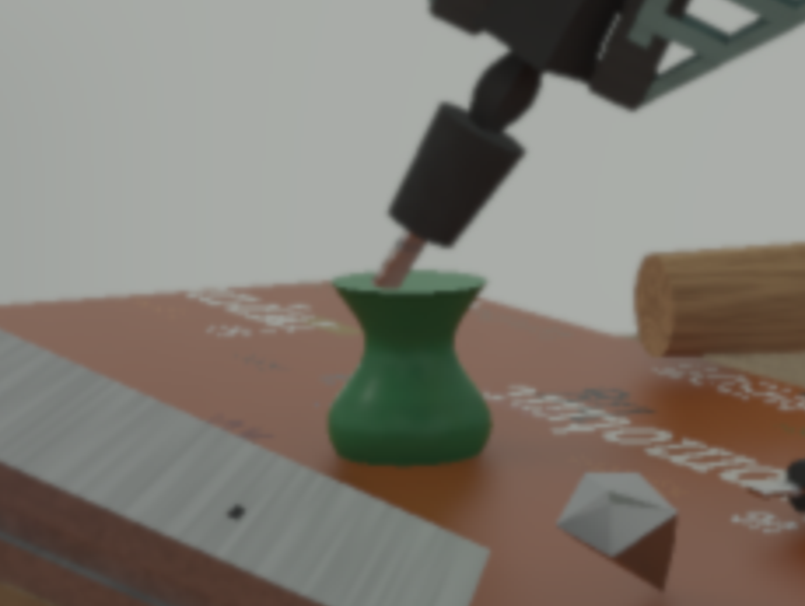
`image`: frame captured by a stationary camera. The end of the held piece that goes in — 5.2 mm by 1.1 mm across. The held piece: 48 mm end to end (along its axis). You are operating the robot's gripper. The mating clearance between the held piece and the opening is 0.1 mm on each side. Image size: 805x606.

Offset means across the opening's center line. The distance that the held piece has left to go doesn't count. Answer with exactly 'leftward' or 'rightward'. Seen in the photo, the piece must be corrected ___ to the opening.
leftward
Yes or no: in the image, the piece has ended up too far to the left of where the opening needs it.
No
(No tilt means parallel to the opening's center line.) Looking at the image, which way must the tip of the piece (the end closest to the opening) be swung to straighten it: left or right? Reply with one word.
right
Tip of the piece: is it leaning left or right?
Left.
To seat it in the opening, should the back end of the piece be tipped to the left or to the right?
left
